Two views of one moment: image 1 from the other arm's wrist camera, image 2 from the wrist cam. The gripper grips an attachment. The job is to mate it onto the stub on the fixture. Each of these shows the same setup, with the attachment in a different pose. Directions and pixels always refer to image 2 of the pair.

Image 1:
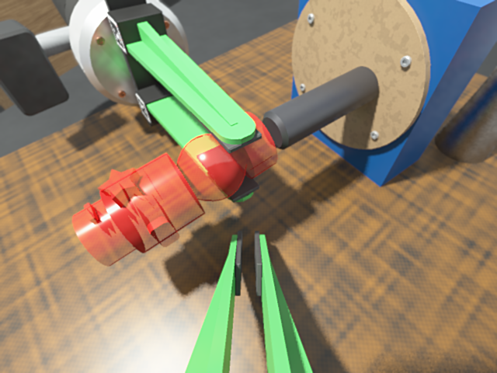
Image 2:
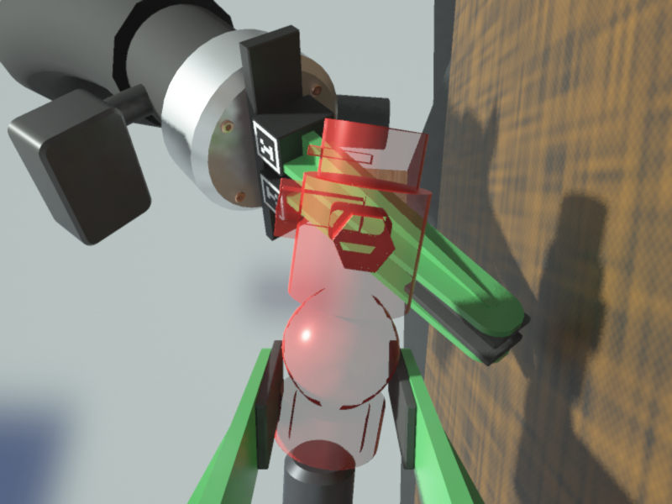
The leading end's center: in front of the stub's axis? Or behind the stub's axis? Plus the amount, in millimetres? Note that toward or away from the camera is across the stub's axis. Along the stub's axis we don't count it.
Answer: 1 mm in front
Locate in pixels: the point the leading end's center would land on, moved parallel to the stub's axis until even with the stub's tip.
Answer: x=324, y=458

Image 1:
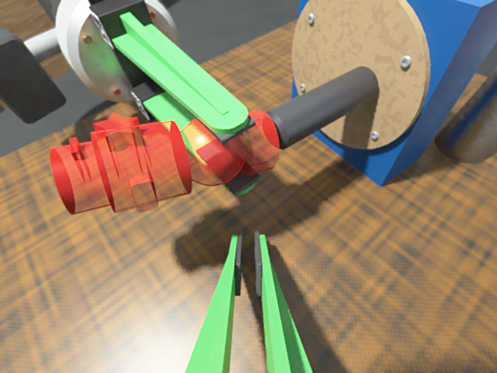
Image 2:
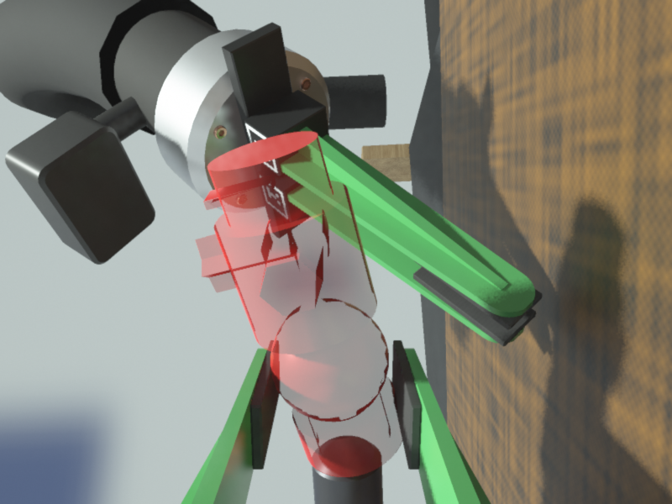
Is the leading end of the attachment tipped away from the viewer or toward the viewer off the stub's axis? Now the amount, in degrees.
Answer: 9° away
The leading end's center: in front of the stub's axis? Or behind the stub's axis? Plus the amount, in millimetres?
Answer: 0 mm
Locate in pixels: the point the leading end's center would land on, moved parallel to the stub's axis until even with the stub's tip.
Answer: x=355, y=451
